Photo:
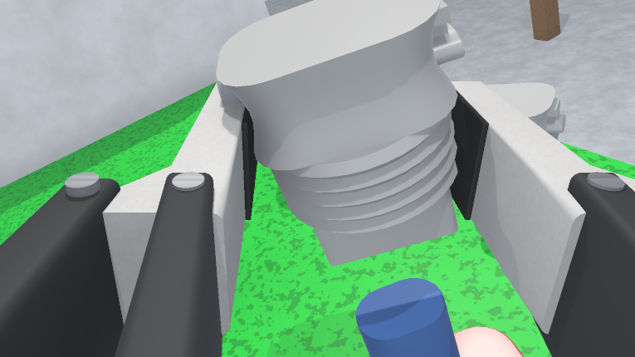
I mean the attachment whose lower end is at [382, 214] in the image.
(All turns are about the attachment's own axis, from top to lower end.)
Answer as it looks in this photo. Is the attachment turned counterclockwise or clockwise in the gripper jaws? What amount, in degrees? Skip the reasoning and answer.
3° counterclockwise
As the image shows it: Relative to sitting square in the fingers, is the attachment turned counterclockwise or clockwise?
Counterclockwise
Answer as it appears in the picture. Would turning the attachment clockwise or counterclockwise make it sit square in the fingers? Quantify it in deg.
3° clockwise
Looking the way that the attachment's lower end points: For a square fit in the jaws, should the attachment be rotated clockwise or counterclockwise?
Clockwise
